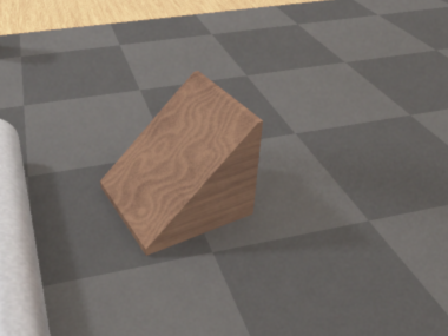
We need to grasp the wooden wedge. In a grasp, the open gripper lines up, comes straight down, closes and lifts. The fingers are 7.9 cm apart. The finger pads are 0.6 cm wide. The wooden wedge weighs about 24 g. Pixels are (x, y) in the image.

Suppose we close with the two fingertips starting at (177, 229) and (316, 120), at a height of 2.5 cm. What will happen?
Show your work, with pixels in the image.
Way in: clear.
The fingers overlap it by 1.6 cm from their tips.
They meet a corner or a slope.
That's too steep for friction to hold.
Answer: It slips out as the fingers close.
